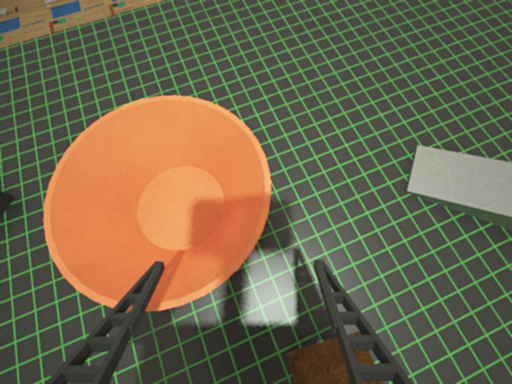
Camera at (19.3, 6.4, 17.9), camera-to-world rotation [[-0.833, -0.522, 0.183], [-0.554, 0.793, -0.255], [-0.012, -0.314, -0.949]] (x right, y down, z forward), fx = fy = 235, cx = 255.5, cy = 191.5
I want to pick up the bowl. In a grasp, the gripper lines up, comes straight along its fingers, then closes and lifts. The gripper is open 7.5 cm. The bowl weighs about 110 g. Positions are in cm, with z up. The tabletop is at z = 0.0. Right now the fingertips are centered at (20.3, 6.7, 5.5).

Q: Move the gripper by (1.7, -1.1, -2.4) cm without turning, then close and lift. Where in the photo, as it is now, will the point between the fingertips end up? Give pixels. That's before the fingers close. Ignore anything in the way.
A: (230, 234)

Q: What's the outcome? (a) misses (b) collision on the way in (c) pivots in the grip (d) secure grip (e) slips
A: c
